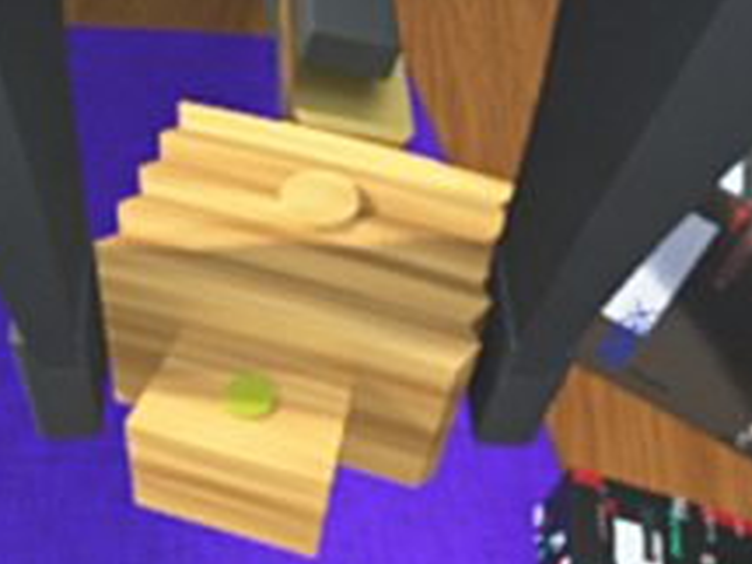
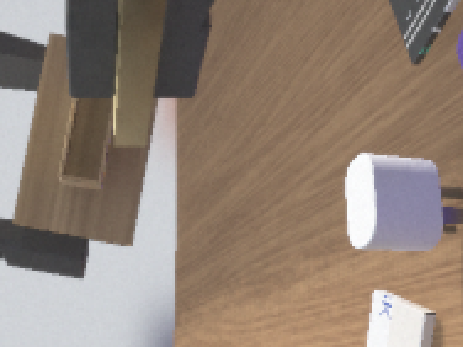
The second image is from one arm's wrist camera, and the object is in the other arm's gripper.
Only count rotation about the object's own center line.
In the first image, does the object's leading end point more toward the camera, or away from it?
away

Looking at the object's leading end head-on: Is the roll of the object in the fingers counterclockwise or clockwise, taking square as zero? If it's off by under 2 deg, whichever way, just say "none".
none
